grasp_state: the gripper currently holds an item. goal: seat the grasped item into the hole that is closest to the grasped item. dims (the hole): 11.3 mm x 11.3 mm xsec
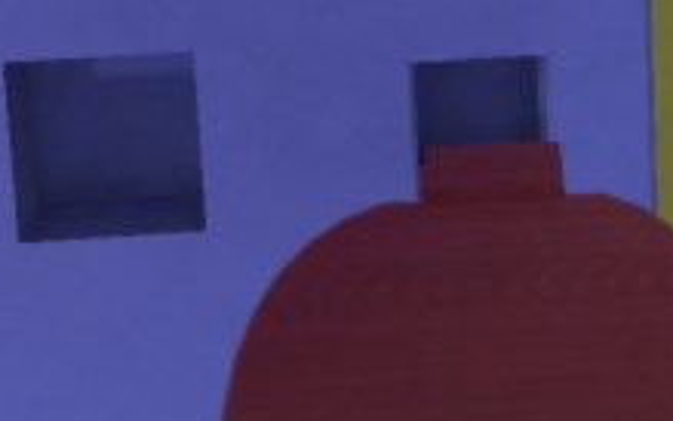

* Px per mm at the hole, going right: 11.7
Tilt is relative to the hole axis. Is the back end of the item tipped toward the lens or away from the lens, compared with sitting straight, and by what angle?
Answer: Toward the lens, 5°
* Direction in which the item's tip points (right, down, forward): [-0.02, -0.09, 1.00]
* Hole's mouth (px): (482, 123)
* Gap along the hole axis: 21 mm
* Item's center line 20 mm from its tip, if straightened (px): (517, 305)
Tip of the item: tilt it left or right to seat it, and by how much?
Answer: Left by 3°
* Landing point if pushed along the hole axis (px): (479, 126)
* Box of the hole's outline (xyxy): [413, 55, 550, 191]
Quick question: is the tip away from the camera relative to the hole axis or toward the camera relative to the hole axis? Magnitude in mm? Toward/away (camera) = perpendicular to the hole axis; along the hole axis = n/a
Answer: 0 mm
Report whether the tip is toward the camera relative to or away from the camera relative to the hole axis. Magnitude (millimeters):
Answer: 0 mm
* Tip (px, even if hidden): (496, 206)
